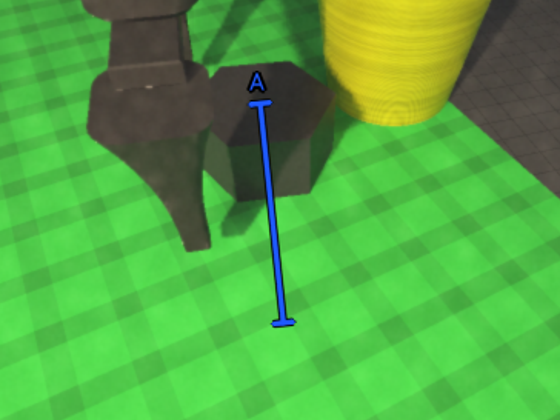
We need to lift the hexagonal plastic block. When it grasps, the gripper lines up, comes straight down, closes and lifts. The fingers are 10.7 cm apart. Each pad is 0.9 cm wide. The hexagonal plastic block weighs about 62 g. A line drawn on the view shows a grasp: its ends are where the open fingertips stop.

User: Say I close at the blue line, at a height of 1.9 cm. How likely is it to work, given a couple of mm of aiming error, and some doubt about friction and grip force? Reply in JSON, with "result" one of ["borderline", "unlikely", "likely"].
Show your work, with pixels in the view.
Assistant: Open fingertips: (260, 103) and (283, 322)
Way in: a finger hits the hexagonal plastic block at (248, 80).
Answer: {"result": "unlikely"}
